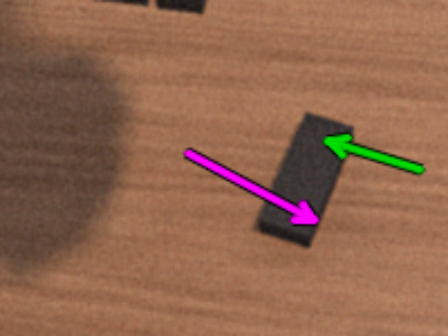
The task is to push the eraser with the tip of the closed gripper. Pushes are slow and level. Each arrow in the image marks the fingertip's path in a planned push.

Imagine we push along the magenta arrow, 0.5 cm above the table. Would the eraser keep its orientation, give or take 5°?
No
